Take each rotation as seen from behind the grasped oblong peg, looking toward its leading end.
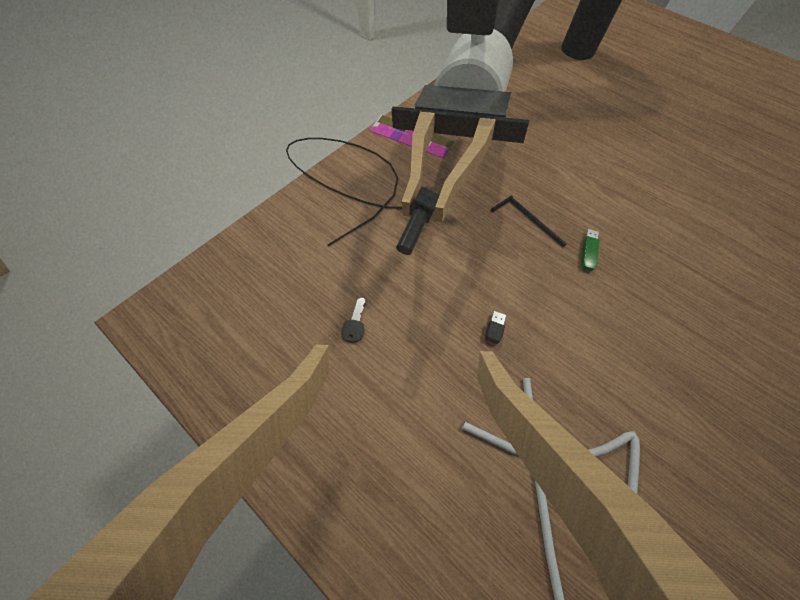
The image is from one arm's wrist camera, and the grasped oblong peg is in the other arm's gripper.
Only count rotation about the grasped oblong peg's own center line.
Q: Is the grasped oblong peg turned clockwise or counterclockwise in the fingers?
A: counterclockwise

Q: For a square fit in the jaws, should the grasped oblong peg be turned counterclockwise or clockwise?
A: clockwise

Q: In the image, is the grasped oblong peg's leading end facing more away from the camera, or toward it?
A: toward
